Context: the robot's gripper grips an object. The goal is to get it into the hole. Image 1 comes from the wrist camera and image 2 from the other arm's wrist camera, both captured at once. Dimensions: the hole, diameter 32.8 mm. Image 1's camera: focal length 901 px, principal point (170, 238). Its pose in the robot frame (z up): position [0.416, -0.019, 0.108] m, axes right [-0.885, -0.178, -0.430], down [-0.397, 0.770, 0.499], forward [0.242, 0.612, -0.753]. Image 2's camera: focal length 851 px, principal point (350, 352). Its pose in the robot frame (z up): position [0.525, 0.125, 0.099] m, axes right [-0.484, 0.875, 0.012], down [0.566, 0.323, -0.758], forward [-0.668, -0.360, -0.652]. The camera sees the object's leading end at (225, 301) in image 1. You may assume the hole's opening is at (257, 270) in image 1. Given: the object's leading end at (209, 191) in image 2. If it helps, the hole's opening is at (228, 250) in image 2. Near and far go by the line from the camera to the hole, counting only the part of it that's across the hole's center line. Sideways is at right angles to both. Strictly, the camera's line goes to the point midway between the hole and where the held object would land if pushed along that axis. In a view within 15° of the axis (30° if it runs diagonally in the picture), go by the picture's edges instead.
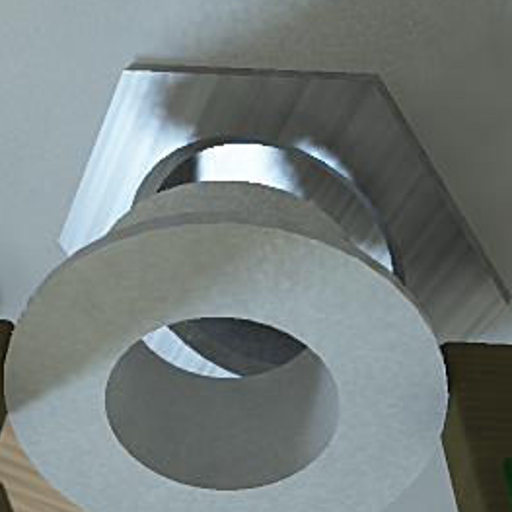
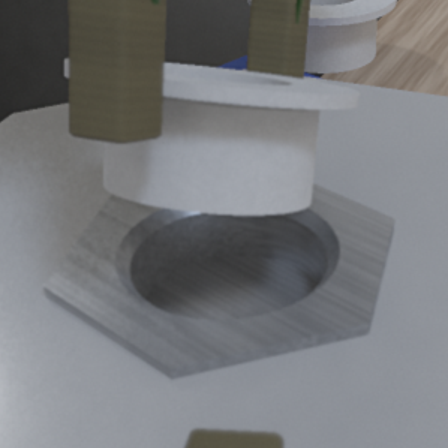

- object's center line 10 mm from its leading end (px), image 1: (223, 359)
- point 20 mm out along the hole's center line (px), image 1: (191, 367)
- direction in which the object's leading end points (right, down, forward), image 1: [0.08, -0.54, 0.83]
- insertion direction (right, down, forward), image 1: [0.43, -0.50, 0.75]
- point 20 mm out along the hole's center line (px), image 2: (218, 138)
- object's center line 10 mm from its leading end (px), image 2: (213, 126)
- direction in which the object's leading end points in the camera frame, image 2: [-0.11, 0.93, 0.35]
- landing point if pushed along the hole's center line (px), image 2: (215, 247)
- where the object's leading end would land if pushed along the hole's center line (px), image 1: (258, 254)

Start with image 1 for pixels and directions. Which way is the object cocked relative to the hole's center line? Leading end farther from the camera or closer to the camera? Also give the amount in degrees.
10° farther

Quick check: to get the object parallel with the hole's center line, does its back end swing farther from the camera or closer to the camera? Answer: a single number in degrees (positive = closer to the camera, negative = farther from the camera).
-10

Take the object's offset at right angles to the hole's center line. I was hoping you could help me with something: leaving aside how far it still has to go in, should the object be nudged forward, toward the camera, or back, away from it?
back

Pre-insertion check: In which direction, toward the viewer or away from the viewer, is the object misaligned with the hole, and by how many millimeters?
Toward the viewer, 2.1 mm

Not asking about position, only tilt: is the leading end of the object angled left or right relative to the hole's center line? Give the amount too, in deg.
19° left

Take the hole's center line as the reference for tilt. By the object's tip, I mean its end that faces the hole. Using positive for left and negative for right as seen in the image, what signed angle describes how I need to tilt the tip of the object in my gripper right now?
-19°
